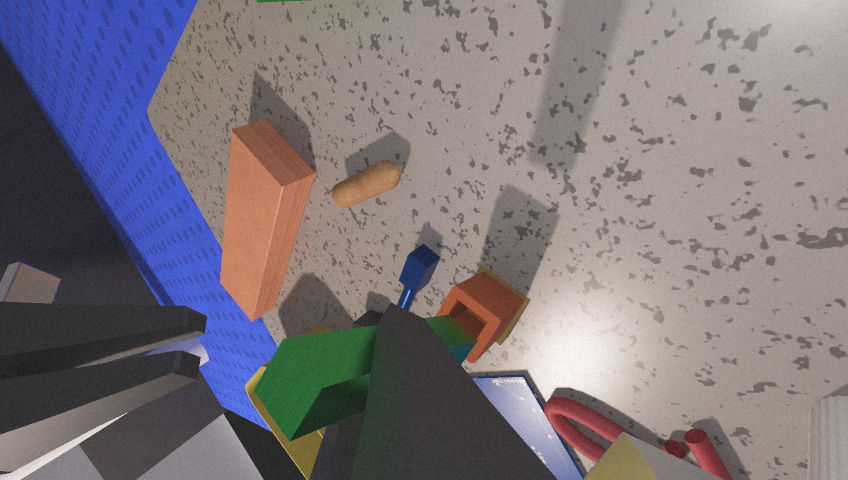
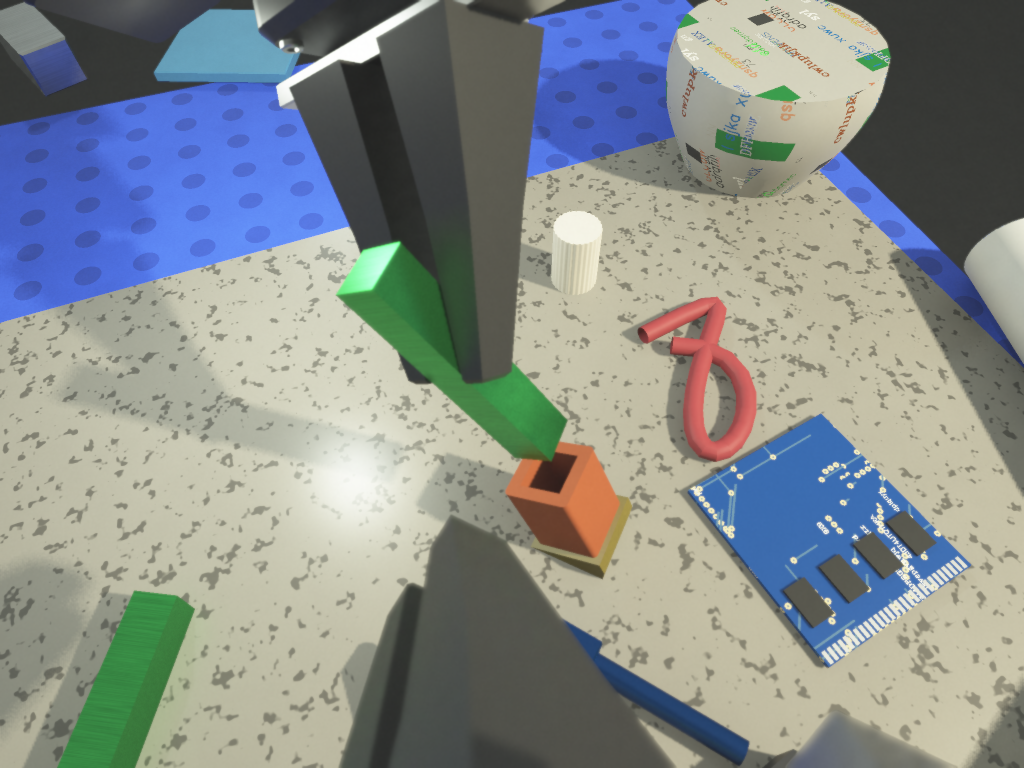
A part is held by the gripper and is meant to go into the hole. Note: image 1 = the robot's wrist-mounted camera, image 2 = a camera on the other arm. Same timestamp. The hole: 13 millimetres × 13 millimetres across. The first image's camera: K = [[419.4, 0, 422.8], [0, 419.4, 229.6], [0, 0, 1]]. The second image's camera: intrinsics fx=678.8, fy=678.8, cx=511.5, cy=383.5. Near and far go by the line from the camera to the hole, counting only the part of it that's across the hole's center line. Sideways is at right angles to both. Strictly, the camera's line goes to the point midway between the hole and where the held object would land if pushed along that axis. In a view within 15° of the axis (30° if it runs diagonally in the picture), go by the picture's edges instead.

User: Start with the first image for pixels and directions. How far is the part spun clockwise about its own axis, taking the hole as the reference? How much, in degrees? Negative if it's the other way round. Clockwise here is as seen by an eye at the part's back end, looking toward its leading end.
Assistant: 0
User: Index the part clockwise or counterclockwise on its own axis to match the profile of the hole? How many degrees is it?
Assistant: 0 degrees
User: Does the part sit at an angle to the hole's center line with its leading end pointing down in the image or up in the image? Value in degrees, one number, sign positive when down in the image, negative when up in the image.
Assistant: 10
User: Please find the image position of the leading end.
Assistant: (452, 342)
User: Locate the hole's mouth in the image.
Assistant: (463, 324)
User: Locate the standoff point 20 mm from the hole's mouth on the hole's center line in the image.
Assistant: (437, 343)
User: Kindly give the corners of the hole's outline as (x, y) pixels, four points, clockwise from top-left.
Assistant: (457, 299), (487, 322), (469, 350), (440, 327)
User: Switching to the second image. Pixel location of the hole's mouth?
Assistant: (549, 470)
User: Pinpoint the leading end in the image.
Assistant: (541, 439)
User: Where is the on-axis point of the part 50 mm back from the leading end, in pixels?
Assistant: (425, 325)
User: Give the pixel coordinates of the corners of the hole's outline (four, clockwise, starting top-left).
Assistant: (539, 449), (577, 455), (559, 493), (520, 485)
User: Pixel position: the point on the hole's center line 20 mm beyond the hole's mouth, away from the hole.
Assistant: (523, 426)
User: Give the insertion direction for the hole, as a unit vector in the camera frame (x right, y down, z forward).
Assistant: [0.38, 0.66, 0.65]
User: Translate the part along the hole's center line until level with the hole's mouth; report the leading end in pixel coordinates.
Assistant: (555, 464)
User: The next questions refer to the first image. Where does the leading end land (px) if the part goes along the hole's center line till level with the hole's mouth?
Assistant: (467, 331)
